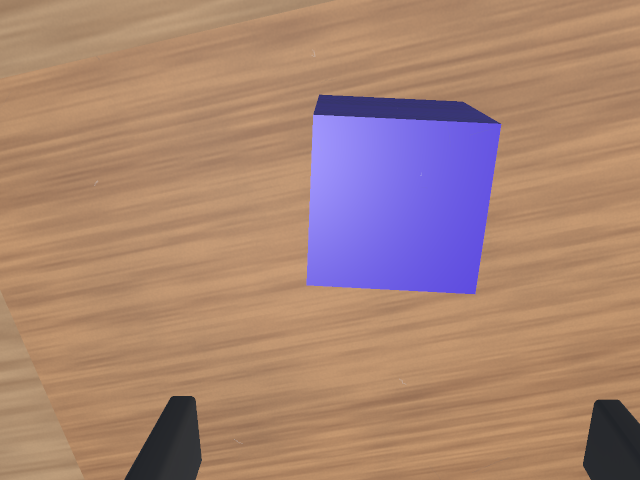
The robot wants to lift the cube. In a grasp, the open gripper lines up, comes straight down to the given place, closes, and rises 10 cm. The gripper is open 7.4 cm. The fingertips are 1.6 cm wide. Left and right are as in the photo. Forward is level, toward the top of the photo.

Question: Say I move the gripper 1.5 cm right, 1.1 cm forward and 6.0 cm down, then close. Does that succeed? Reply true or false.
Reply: true

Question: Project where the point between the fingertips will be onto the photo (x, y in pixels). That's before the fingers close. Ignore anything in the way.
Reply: (428, 261)

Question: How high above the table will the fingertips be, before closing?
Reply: 2.7 cm
